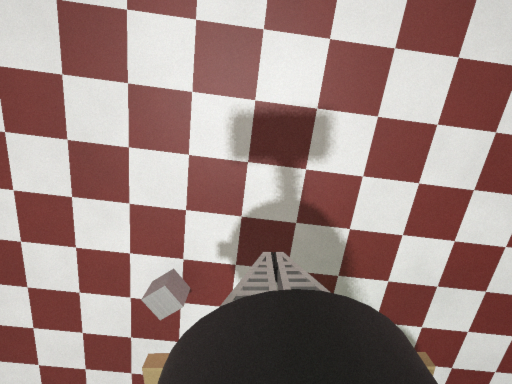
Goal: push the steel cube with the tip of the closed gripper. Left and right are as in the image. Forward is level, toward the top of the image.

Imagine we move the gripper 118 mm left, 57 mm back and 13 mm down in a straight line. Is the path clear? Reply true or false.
true
